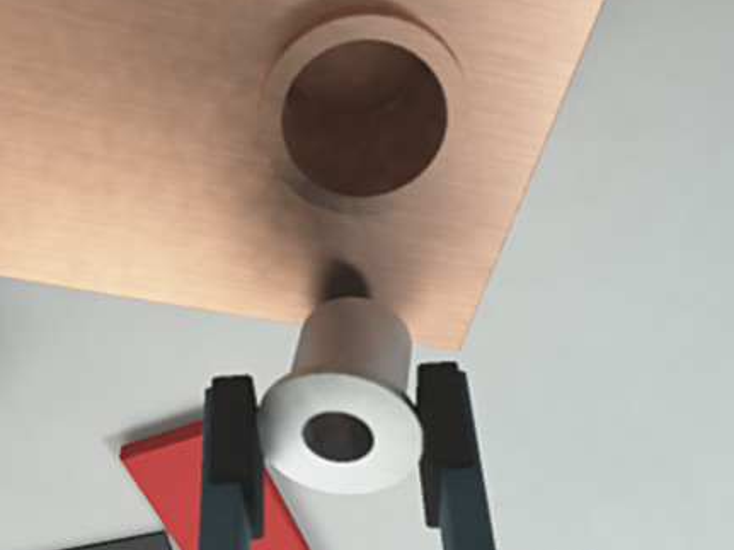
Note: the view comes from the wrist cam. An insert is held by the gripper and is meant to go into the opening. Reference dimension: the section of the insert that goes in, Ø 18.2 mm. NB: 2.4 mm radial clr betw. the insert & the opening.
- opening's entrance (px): (364, 123)
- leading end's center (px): (355, 343)
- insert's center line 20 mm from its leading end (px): (339, 429)
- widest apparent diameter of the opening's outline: 167 px
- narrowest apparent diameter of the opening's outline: 156 px
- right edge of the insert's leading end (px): (412, 343)
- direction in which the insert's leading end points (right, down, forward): [0.13, -0.70, 0.71]
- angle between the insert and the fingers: 14°
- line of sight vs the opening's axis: 26°
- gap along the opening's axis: 3.1 mm
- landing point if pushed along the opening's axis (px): (354, 331)

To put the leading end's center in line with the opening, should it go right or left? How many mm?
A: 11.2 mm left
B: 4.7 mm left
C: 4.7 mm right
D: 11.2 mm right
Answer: C

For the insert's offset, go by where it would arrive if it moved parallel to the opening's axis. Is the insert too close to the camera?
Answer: No.

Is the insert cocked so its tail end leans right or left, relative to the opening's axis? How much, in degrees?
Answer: left, 10°

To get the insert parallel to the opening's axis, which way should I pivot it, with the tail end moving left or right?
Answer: right
